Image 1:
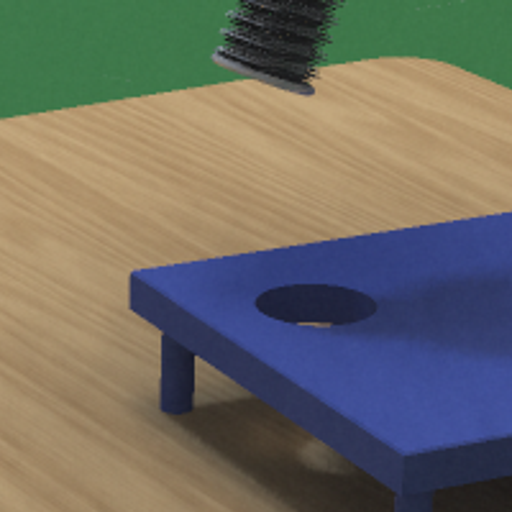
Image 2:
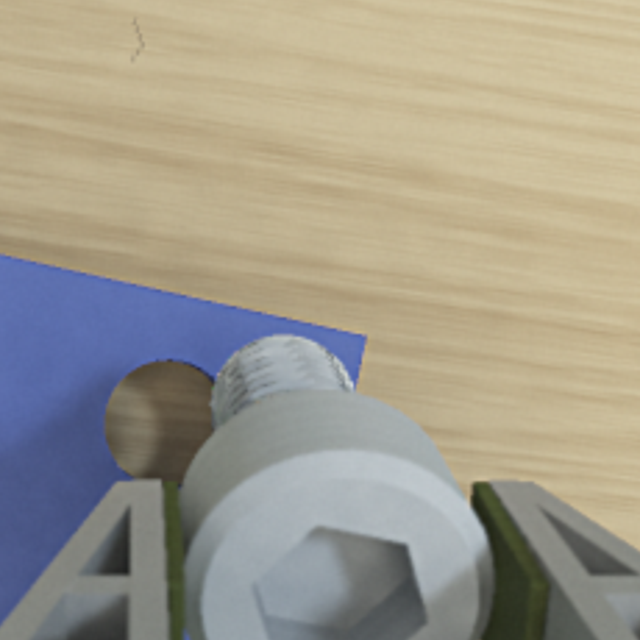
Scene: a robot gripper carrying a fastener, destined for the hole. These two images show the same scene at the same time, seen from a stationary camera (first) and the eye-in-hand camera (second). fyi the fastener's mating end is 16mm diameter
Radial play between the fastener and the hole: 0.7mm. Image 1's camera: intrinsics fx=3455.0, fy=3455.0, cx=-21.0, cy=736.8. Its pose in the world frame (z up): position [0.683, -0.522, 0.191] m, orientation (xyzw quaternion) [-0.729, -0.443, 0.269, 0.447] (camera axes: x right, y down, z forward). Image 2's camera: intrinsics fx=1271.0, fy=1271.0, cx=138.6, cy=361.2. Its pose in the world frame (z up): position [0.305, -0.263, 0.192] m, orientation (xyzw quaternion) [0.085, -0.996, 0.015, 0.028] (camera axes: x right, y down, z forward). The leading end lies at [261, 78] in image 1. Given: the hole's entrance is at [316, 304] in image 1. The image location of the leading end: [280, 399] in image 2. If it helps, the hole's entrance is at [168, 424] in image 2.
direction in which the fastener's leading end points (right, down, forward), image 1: [-0.32, 0.91, 0.27]
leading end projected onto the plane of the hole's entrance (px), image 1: [252, 290]

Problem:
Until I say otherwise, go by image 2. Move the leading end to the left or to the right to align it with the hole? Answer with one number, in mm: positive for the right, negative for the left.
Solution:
-10

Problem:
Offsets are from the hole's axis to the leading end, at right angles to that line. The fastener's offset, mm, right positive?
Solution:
10 mm
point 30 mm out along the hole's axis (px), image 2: [191, 430]
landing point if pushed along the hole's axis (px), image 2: [241, 398]

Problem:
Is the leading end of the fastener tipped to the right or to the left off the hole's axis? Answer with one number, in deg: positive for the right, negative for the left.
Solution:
3.1

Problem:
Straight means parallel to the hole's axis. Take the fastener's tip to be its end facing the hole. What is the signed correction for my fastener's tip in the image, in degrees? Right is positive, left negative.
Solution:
-3.1°

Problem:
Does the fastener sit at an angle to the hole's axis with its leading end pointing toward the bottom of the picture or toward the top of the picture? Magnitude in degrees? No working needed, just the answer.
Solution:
20.9 degrees up

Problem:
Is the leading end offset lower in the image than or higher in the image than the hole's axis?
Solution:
higher
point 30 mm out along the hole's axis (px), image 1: [326, 100]
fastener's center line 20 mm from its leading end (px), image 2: [302, 475]
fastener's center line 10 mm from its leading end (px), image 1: [286, 9]
